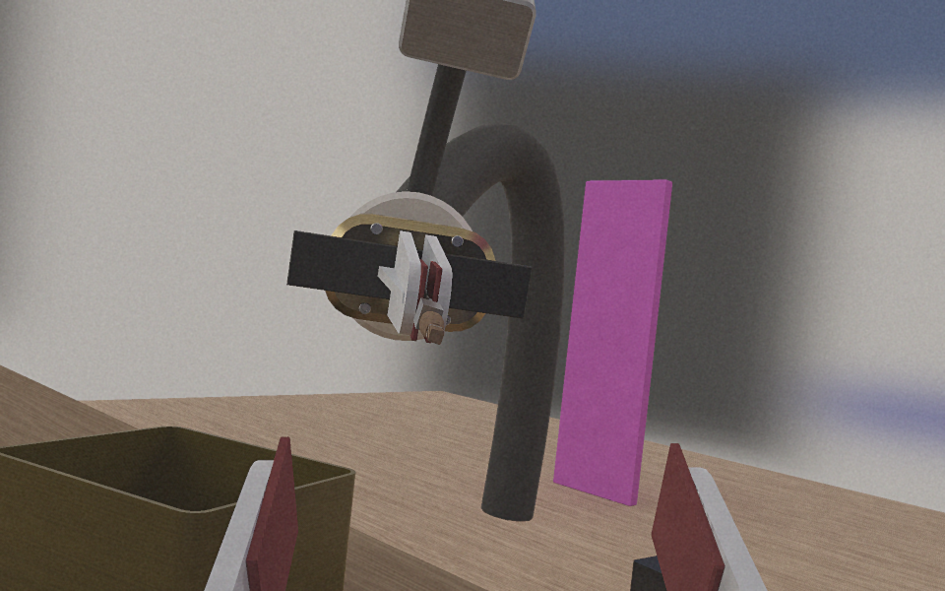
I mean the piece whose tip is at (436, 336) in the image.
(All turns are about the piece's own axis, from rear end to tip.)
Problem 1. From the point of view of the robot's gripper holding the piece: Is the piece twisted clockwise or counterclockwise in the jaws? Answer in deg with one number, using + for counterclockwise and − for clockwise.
9
